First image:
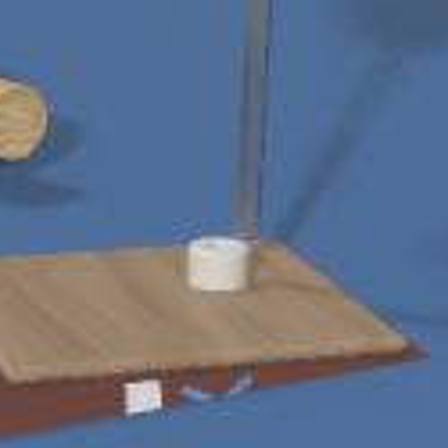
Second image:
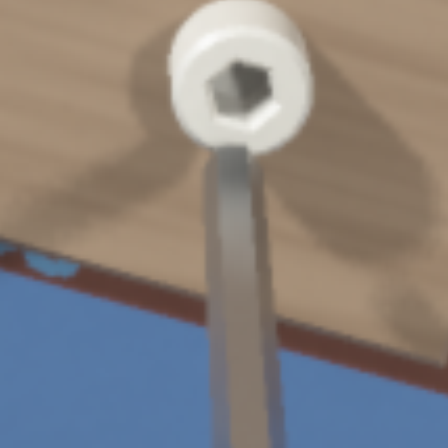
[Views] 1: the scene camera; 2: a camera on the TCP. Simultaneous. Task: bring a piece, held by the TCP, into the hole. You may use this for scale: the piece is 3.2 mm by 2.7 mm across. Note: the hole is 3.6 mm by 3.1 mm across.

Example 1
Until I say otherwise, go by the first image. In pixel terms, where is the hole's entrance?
(219, 244)

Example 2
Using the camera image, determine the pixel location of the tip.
(247, 233)

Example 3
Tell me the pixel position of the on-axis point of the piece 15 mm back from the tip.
(253, 116)

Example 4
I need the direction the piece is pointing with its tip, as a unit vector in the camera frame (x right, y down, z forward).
[-0.10, 0.97, 0.24]

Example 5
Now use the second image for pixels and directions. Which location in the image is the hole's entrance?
(242, 95)

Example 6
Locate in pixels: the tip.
(232, 168)

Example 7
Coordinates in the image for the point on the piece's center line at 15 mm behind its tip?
(239, 290)

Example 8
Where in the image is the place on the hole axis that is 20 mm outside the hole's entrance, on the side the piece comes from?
(263, 255)

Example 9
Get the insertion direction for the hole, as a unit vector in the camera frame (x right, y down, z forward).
[-0.06, -0.27, 0.96]

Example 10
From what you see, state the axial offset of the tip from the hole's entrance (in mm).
1

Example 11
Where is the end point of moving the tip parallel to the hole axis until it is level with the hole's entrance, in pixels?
(231, 159)

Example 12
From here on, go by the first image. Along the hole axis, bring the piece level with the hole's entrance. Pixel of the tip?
(246, 241)

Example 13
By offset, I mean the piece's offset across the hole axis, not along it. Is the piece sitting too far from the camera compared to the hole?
Yes

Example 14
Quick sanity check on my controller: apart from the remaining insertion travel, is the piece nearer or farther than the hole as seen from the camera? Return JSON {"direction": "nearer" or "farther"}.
{"direction": "farther"}

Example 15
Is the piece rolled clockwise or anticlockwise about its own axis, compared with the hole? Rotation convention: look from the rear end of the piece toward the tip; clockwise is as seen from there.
anticlockwise

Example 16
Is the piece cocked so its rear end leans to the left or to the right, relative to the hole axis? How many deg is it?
0 degrees

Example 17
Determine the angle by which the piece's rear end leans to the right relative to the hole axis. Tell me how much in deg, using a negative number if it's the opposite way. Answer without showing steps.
0

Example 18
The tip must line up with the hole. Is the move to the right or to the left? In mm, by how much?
3 mm left

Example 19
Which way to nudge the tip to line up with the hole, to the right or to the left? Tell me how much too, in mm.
3 mm left

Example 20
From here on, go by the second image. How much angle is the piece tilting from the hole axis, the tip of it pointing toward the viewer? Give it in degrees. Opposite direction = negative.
0
